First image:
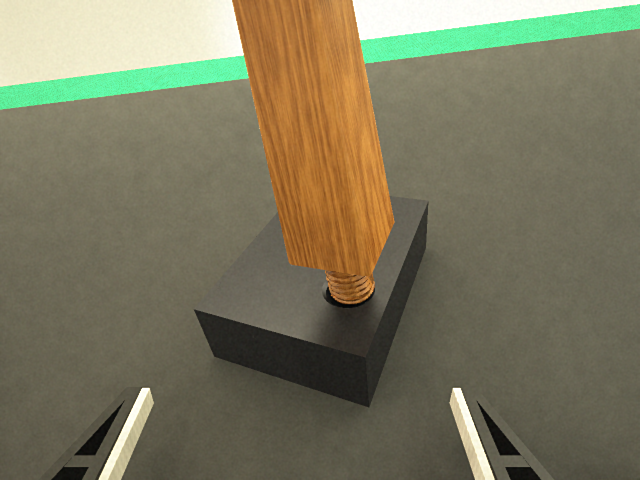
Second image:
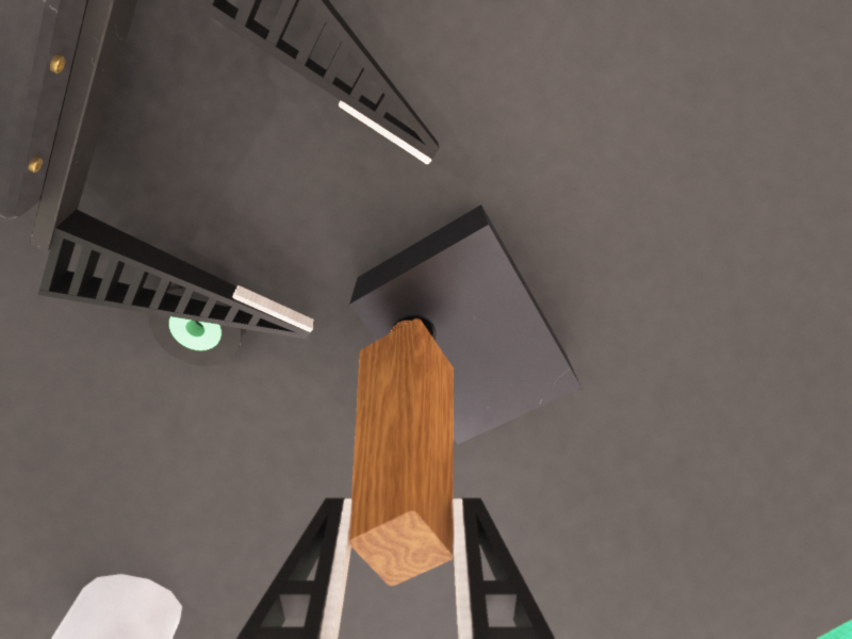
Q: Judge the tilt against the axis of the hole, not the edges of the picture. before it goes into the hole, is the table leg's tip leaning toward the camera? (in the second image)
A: no
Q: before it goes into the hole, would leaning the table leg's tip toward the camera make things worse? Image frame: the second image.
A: no
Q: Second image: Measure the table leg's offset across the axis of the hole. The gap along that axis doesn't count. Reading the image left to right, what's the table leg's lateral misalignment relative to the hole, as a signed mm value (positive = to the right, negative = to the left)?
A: -2.6 mm
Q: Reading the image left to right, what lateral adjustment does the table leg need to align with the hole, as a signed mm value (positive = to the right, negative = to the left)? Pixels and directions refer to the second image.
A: +2.6 mm
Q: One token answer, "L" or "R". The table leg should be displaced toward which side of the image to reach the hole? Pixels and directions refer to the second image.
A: R
